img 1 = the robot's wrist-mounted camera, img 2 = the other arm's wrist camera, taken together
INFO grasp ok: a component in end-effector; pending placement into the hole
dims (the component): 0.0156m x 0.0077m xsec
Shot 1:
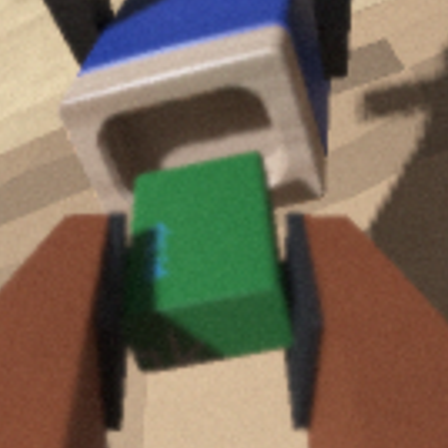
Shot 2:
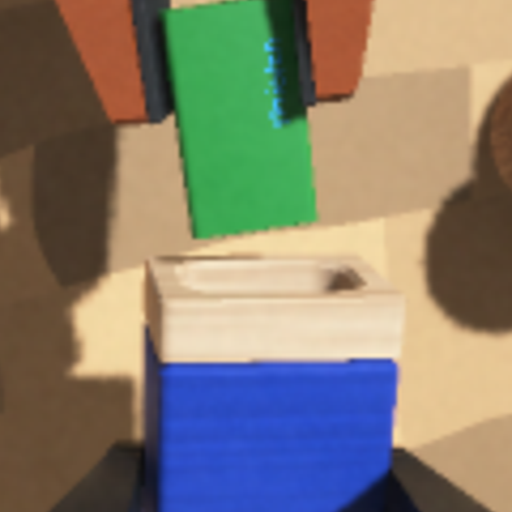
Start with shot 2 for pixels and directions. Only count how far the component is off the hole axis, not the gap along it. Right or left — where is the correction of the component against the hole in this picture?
Right
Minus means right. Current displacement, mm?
2.3 mm
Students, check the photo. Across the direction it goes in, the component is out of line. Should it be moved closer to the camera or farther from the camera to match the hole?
Closer
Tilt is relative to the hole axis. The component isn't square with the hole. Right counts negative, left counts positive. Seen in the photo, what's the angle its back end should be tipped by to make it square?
-9°
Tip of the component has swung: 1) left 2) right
2
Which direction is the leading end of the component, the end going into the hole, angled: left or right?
right
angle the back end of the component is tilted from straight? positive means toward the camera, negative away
+2°
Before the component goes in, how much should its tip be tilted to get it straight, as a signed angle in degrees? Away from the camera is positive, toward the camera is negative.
-2°
